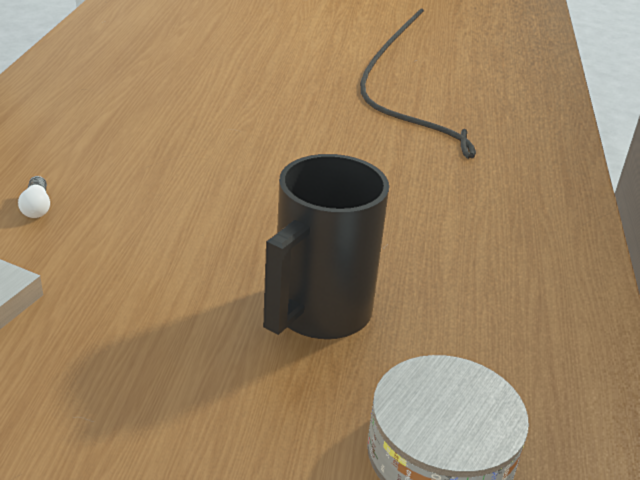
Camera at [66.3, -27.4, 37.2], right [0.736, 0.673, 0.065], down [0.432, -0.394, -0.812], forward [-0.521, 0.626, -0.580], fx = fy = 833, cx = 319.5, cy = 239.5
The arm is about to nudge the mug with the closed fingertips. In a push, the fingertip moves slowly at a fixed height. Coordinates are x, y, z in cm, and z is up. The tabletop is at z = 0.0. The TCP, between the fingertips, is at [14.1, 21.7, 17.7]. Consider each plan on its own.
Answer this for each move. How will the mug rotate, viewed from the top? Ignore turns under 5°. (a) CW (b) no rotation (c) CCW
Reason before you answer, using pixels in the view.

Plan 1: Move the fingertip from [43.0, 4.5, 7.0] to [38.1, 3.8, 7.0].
Center of mass: [322, 258]
Path: [359, 271] to [291, 240]
Looking along the push, its line passes 2.6 cm left of the center of mass.
Pushing on the left turns it clockwise.
Answer: a

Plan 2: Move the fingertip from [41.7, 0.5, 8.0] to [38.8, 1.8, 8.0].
Center of mass: [322, 258]
Path: [297, 277] to [277, 245]
Looking along the push, its line passes 4.1 cm left of the center of mass.
Pushing on the left turns it clockwise.
Answer: a
